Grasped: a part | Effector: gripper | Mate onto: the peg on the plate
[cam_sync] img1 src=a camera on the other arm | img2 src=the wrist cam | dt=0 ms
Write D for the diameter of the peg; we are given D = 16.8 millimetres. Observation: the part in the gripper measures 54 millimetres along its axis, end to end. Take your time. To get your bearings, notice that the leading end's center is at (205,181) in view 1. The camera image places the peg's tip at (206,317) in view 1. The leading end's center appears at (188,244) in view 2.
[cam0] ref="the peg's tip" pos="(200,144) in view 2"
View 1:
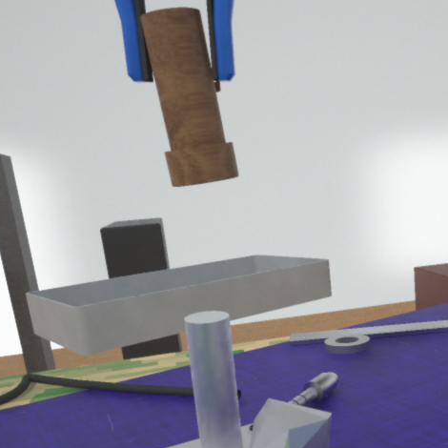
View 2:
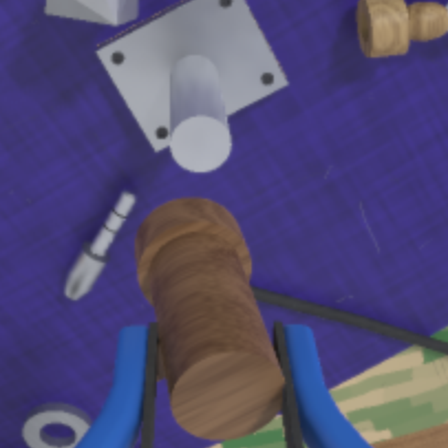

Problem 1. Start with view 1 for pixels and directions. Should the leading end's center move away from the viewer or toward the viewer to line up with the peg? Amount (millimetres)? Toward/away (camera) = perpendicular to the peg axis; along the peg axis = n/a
toward, 3 mm

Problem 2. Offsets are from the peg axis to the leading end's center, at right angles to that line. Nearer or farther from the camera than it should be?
farther
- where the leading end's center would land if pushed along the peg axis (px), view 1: (220,313)
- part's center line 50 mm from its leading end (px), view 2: (225,384)
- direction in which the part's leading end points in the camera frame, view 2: [-0.13, -0.27, 0.96]
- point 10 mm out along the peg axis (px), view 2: (202,159)

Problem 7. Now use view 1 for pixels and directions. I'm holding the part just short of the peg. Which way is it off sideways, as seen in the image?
Right.
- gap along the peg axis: 50 mm
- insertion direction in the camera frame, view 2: [-0.02, -0.28, 0.96]
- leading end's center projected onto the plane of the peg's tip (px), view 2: (184,156)
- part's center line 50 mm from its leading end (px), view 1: (173,27)
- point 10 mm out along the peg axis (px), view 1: (203,291)

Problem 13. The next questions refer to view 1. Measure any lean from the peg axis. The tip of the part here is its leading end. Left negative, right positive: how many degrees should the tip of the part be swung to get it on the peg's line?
-6°

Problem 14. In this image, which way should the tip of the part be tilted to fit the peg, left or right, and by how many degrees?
Left, 6 degrees
